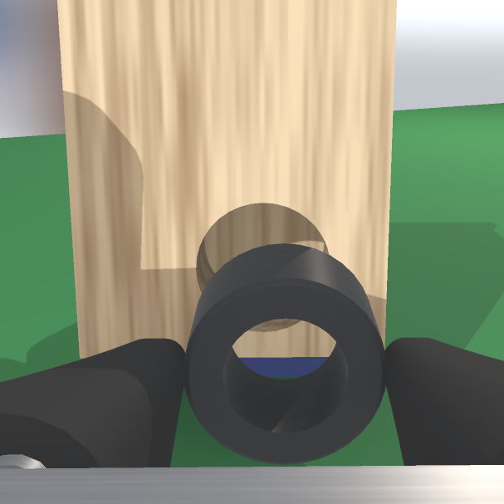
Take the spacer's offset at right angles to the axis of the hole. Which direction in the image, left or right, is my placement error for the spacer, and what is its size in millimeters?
Right, 3.2 mm
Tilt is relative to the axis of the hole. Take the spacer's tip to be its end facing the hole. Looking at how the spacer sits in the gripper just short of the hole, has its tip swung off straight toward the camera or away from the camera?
Its tip has swung 2° toward the camera.
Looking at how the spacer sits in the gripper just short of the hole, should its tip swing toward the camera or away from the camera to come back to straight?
Its tip should swing 2° away from the camera.
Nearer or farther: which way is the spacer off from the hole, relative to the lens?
Nearer
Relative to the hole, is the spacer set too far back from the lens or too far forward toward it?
Too far forward toward the lens, 3.8 mm.
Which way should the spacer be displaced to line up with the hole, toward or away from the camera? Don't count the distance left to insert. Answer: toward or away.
away
